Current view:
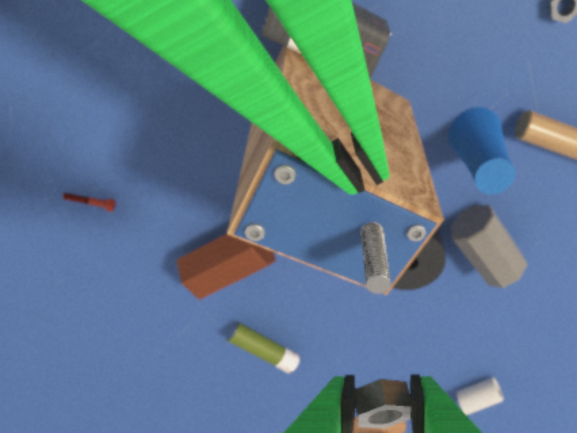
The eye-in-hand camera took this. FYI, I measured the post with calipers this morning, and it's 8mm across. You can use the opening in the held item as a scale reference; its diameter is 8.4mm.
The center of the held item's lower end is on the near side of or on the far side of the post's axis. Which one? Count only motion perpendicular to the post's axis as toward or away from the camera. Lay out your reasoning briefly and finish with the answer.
Leading end at x=380, y=391, post at x=378, y=284
Gap along the axis ≈ 44.9 mm
Pushed straight on, it lands at x=368, y=274
Its miss has a component of 11.3 px to the near side
Scale that way ≈ 2.46 px/mm
Offset = 11.3 / 2.46 = 4.6 mm
So: near side
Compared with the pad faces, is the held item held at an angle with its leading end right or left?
left
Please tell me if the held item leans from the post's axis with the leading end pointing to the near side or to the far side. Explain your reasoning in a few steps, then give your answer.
If it were straight, the held item would be seen about 52° from end-on
It's seen about 66° from end-on
Its rear end leans 66 - 52 = 14° to the far side, so its leading end points to the near side
So: near side
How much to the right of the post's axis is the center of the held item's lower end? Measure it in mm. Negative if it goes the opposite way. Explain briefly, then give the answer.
Leading end at x=380, y=391, post at x=378, y=284
Gap along the axis ≈ 44.9 mm
Pushed straight on, it lands at x=368, y=274
Its miss has a component of 8.3 px left
Scale that way ≈ 3.24 px/mm
Offset = 8.3 / 3.24 = 2.6 mm
So: -2.6
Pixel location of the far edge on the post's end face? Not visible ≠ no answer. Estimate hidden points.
x=379, y=293
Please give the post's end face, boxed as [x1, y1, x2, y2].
[366, 275, 390, 294]
